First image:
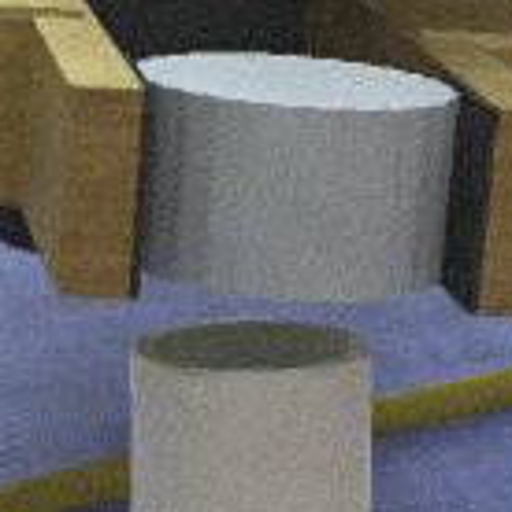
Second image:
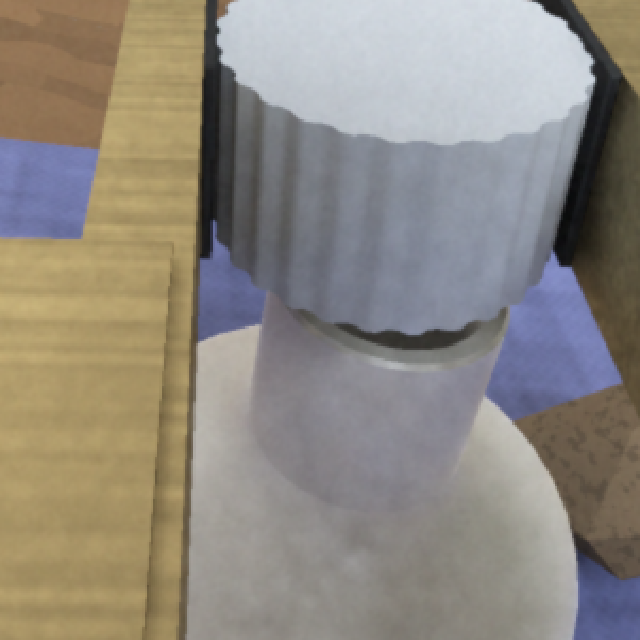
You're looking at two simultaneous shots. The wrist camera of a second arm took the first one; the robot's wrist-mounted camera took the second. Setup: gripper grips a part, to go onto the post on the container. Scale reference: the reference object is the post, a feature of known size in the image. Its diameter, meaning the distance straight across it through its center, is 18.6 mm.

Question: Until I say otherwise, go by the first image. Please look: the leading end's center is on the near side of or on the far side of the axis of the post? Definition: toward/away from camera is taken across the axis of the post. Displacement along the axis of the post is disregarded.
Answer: far side

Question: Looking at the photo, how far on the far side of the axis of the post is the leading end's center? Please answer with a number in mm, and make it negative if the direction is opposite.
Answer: 1

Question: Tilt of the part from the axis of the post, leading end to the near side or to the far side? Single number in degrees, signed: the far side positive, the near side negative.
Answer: -1

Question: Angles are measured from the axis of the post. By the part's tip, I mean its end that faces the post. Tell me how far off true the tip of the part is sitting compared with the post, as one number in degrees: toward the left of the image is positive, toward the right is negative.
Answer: 5°

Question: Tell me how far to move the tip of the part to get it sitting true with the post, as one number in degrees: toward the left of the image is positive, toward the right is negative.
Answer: -5°

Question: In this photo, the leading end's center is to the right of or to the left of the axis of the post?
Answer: right

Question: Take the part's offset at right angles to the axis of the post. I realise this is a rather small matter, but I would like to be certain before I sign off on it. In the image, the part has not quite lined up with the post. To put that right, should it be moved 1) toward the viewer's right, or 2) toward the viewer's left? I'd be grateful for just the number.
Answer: 2
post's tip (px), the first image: [250, 345]
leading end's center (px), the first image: [279, 264]
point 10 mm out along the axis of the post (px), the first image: [250, 218]
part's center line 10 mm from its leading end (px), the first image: [290, 136]
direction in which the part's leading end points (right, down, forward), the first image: [-0.08, 0.96, 0.26]
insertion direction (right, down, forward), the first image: [0.01, 0.96, 0.28]
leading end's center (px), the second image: [377, 212]
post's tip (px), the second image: [391, 277]
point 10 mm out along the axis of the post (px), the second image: [418, 172]
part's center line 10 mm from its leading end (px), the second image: [393, 96]
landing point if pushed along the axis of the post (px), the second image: [362, 276]
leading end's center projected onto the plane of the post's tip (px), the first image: [279, 343]
